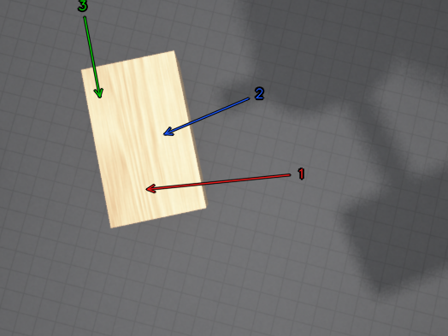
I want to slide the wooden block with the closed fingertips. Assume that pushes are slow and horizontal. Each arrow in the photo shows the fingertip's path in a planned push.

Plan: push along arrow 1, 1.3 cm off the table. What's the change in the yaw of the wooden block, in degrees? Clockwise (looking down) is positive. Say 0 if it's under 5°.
36
